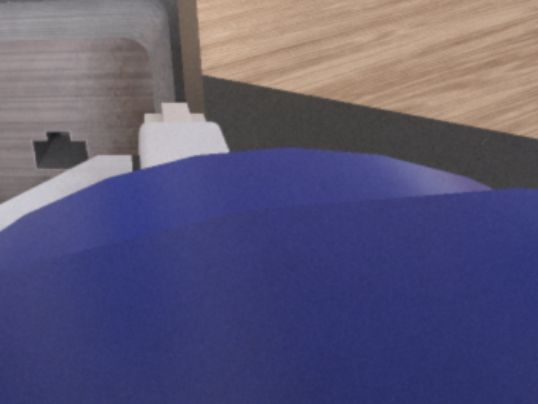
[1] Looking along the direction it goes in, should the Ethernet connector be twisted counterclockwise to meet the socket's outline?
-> Yes.

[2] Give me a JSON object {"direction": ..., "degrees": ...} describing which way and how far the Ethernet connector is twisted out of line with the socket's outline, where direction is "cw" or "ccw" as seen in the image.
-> {"direction": "cw", "degrees": 5.0}

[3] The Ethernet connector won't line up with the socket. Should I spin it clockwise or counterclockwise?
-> Spin it 5.0° counterclockwise.

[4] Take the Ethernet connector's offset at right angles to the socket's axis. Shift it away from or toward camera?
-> Away

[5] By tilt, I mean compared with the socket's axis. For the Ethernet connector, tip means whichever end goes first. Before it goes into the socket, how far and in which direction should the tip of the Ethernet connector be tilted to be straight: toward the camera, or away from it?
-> 12.6° toward the camera

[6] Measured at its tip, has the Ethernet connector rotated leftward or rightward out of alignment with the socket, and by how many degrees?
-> Leftward, 6.5°

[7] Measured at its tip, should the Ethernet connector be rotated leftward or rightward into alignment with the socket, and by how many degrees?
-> Rightward, 6.5°

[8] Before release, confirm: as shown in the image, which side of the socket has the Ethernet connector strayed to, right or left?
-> Right

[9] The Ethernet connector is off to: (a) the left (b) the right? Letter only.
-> b

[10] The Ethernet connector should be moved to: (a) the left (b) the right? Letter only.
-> a
